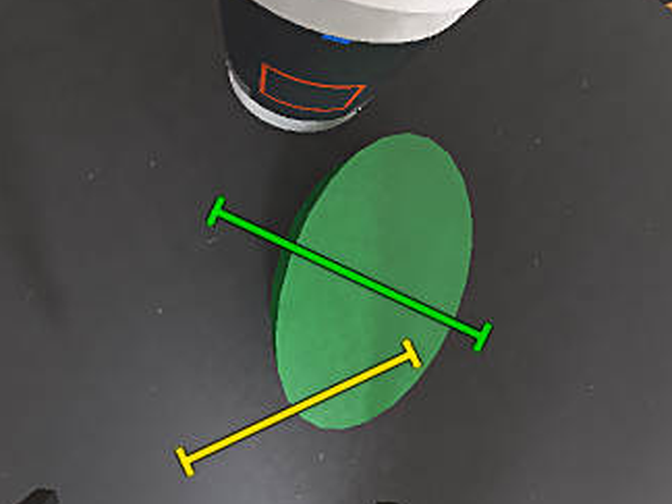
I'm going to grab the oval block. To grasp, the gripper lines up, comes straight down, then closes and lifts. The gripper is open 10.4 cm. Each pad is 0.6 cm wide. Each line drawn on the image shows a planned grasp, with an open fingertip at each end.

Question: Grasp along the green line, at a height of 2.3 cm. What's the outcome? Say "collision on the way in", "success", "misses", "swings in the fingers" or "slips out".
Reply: success
